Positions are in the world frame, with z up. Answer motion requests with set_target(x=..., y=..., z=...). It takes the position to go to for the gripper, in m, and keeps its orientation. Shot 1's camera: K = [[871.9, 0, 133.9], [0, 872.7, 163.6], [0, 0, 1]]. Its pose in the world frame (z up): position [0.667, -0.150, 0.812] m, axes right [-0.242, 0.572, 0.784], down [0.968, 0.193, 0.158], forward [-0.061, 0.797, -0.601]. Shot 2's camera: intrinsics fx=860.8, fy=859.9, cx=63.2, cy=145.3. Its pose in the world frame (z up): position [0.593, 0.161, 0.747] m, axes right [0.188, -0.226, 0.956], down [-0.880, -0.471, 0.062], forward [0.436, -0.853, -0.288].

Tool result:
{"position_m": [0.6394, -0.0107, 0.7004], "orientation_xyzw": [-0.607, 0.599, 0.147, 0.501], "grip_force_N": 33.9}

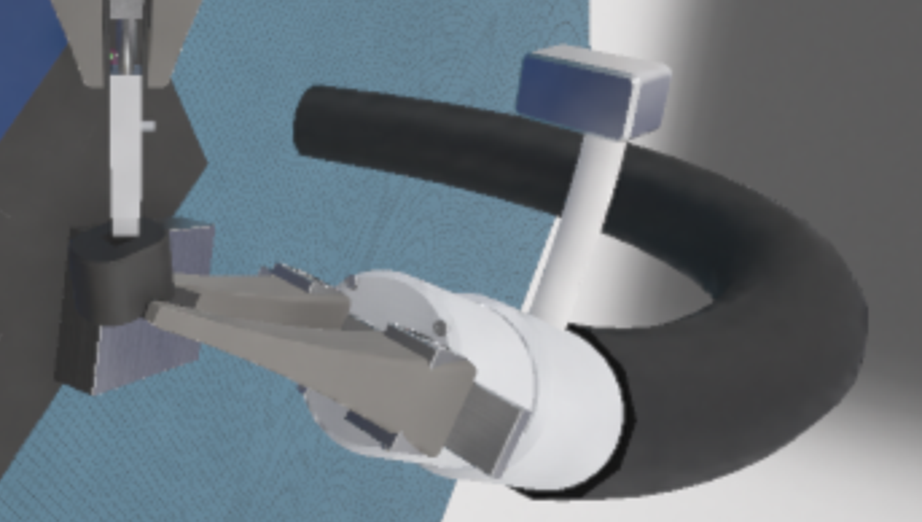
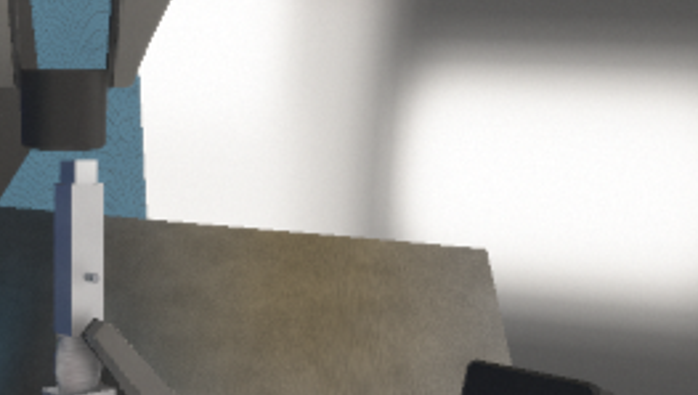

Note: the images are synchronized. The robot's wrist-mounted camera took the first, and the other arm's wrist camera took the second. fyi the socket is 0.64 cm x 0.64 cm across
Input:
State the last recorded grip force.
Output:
33.9 N

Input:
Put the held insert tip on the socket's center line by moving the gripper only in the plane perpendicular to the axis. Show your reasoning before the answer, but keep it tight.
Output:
Now at [0.6394, -0.0107, 0.7004]
Move by [-0.0007, 0.0009, -0.0032]
x: 0.6394 - 0.0007 = 0.6387
y: -0.0107 + 0.0009 = -0.0098
z: 0.7004 - 0.0032 = 0.6972
Answer: set_target(x=0.6387, y=-0.0098, z=0.6972)
